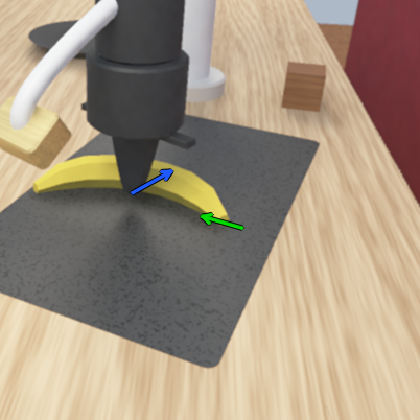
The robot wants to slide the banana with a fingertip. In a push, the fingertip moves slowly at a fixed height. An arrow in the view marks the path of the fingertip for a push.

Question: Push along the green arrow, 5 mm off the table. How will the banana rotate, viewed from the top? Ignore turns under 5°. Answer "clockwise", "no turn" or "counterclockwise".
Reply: no turn
